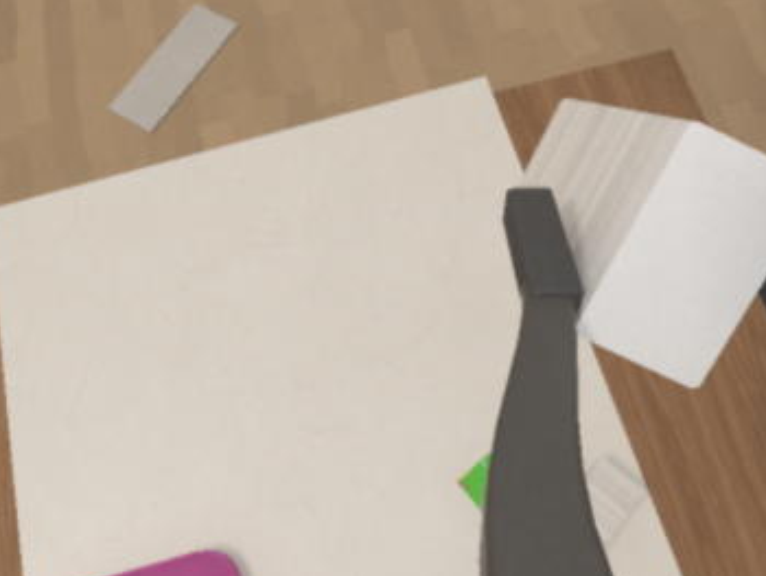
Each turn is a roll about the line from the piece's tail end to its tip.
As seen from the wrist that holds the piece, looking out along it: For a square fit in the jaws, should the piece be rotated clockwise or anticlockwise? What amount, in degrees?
26.2° anticlockwise
